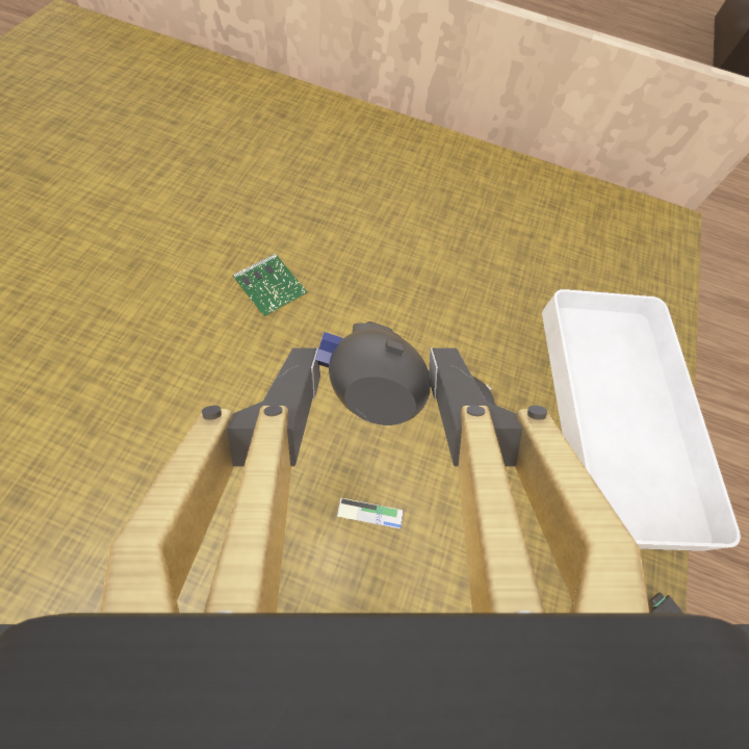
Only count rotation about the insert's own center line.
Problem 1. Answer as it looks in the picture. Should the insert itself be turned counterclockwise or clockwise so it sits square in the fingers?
Counterclockwise
